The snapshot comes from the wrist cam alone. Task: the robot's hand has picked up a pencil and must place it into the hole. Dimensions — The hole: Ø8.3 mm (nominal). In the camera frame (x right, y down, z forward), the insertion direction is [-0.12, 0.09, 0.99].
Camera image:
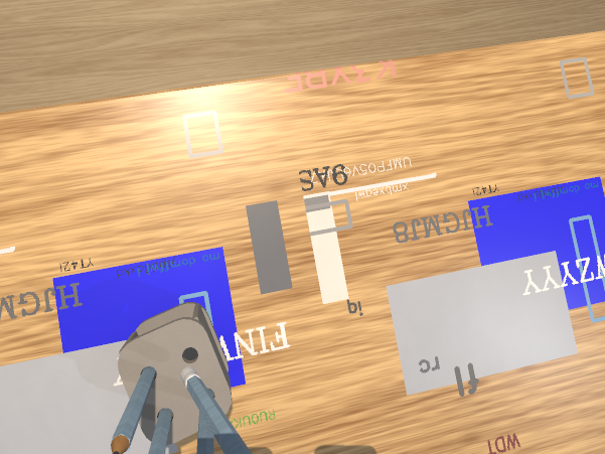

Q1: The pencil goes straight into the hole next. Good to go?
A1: Not yet. Swing the pencil's back end 16.3° left, pivoting on its leading end. Shift the pencil 4 mm to the near side. Then guide it straight in.
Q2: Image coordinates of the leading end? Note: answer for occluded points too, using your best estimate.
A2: (187, 374)
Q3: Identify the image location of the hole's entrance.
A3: (190, 355)
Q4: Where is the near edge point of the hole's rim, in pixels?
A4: (191, 347)
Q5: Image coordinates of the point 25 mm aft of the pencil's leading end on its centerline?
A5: (200, 394)
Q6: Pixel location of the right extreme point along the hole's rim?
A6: (198, 356)
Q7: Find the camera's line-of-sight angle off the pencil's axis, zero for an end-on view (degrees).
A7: 24.5
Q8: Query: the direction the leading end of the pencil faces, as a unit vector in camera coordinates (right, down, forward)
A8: [-0.39, 0.05, 0.92]
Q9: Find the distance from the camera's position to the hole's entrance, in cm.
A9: 25.1 cm
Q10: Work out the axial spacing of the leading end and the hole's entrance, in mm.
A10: 15
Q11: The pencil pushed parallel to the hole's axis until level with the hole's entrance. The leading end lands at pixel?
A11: (189, 363)
